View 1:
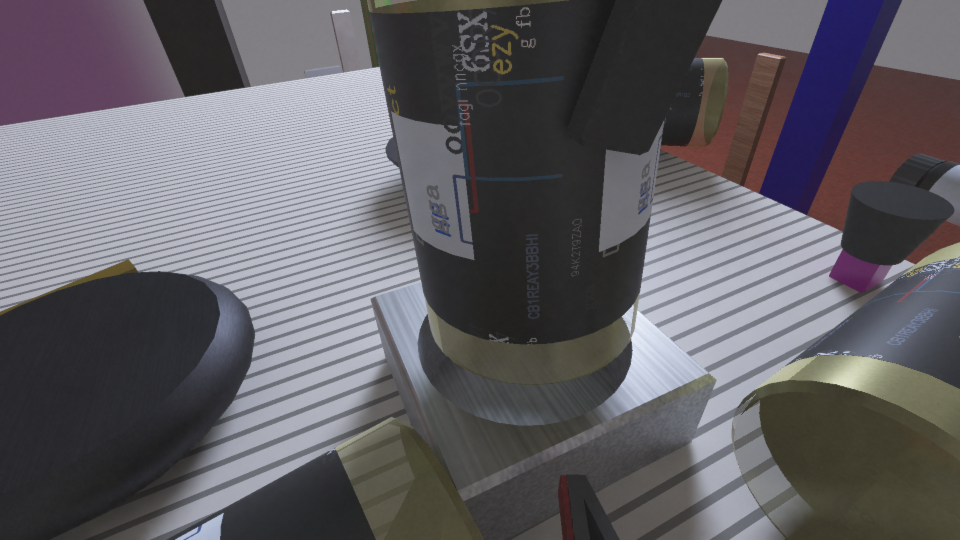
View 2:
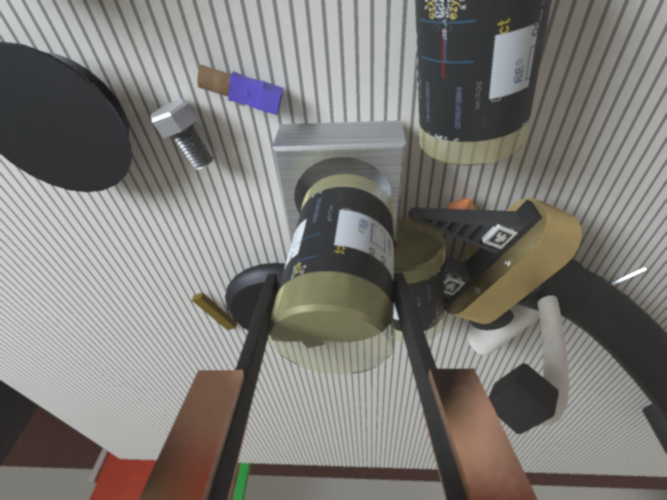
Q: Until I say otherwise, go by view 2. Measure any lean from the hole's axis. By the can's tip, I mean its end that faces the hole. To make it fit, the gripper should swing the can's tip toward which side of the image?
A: Left
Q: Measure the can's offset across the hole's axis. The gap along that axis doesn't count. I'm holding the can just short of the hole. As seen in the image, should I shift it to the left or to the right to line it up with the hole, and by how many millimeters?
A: To the left, 4 mm
